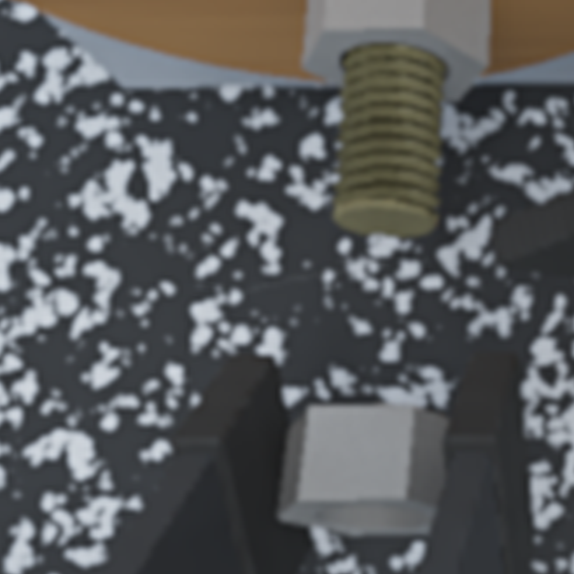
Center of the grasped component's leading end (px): (385, 428)
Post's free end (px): (385, 222)
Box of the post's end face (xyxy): [333, 206, 436, 238]
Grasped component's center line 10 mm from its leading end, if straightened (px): (379, 517)
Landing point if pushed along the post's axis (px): (396, 235)
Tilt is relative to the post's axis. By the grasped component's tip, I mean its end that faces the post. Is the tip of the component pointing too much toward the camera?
No
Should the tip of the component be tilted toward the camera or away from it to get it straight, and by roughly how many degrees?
Toward the camera, 7°
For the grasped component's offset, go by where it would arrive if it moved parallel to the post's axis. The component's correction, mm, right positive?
-1.3 mm
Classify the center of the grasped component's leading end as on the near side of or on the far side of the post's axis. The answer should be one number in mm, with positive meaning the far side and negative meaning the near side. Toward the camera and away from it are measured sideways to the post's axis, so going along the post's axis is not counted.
4.6
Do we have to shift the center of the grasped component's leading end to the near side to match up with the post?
Yes
